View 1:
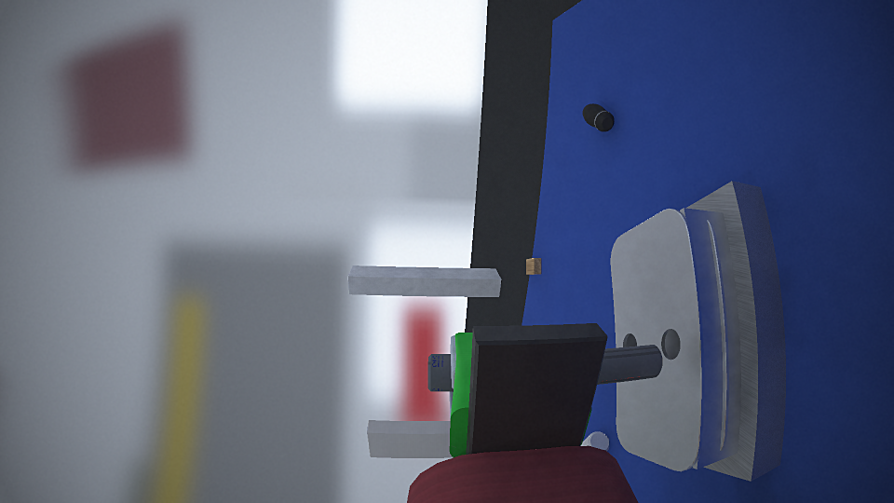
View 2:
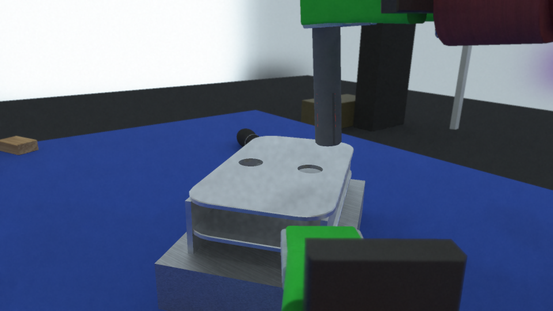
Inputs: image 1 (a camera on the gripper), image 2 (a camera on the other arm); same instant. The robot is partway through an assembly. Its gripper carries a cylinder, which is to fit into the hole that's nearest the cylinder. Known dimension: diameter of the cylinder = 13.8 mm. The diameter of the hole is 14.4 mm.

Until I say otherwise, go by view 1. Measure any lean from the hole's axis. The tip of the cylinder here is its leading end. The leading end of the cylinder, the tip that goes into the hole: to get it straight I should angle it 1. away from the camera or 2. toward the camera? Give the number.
1
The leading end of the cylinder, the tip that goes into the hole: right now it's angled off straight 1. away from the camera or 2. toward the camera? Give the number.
2
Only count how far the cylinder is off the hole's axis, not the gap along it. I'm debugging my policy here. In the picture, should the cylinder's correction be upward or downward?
Upward
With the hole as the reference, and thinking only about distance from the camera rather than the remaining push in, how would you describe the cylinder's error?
Closer to the camera than the target
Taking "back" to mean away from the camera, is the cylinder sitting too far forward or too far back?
too far forward
